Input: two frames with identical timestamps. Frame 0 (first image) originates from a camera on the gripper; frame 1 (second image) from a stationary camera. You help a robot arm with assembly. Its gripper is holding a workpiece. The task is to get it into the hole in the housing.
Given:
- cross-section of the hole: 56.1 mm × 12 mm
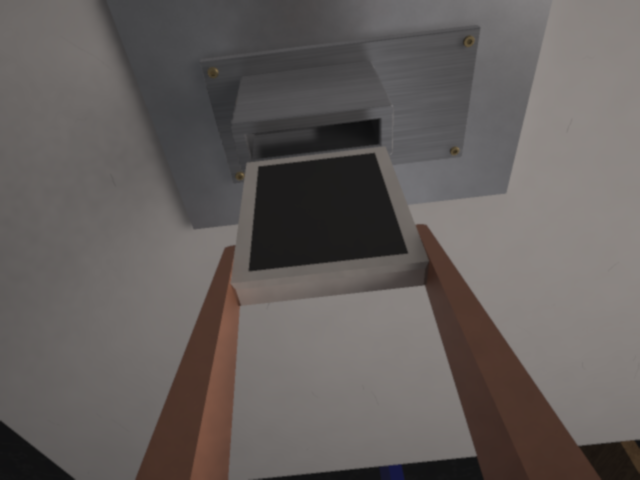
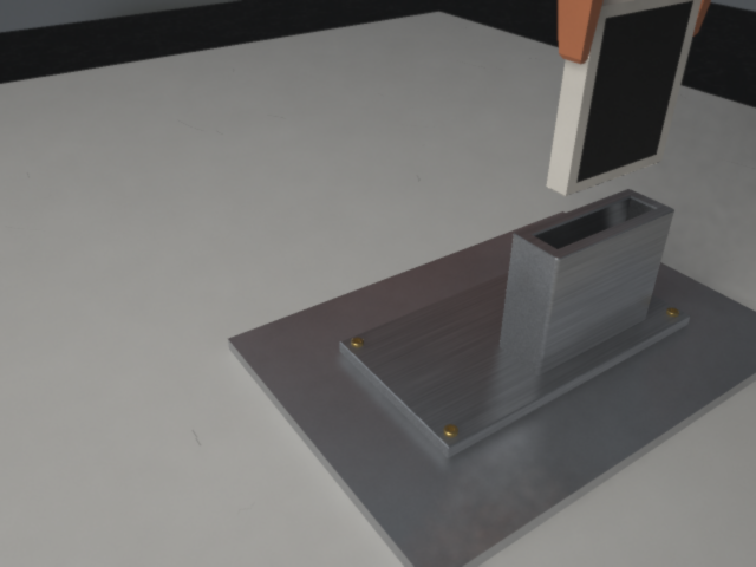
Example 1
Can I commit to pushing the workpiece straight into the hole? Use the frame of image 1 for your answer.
Yes. It's lined up and straight, so guide it straight in.
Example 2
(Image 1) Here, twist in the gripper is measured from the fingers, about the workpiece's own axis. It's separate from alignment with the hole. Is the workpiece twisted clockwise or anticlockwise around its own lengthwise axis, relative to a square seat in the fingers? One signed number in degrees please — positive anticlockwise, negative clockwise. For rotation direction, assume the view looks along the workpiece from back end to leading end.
0.0
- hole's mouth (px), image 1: (314, 140)
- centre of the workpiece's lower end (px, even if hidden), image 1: (316, 163)
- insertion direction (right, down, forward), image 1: [-0.06, -0.64, 0.76]
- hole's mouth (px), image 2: (596, 220)
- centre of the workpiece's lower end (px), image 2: (605, 176)
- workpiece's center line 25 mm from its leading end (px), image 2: (618, 111)
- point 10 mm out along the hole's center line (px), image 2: (601, 197)
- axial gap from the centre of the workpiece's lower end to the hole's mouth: 18.9 mm
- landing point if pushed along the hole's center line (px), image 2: (596, 220)
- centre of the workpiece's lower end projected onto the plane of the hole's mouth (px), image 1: (314, 140)
